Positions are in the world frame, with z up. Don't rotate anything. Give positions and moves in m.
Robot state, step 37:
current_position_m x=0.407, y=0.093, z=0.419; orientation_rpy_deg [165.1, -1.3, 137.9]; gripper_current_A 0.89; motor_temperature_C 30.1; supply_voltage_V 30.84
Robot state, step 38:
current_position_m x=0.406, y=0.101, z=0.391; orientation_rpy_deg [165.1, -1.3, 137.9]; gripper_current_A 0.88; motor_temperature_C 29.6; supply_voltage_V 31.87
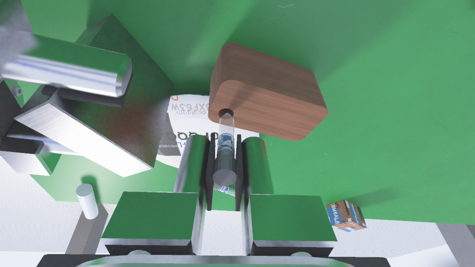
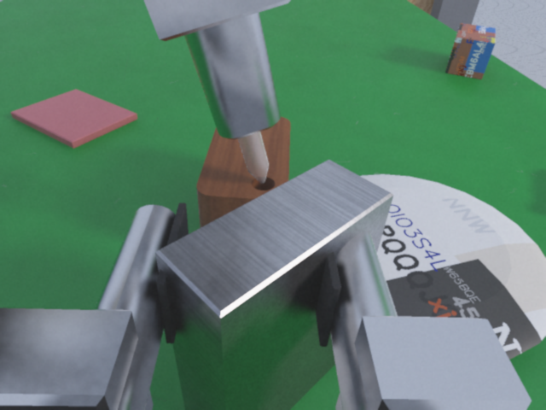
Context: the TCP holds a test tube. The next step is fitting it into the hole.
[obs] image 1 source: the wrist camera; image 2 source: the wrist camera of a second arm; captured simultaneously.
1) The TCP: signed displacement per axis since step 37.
x=-0.001, y=0.008, z=-0.028
